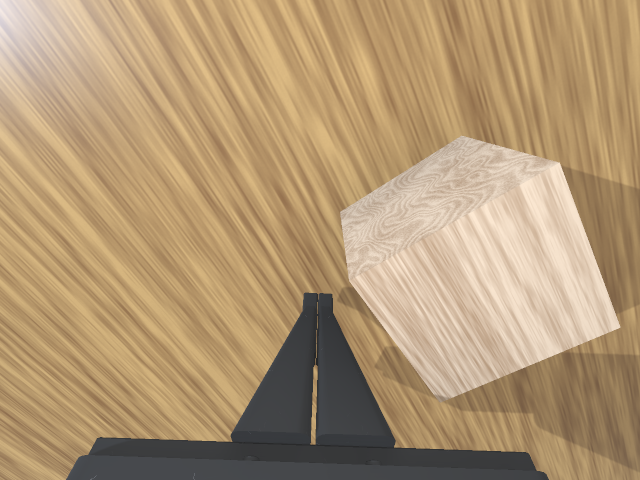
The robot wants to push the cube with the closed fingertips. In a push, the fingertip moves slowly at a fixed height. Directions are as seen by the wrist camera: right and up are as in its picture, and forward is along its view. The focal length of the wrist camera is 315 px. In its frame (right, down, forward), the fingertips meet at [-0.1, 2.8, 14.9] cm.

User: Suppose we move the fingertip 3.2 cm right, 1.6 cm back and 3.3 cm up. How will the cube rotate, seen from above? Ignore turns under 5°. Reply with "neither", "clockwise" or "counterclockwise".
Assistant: clockwise
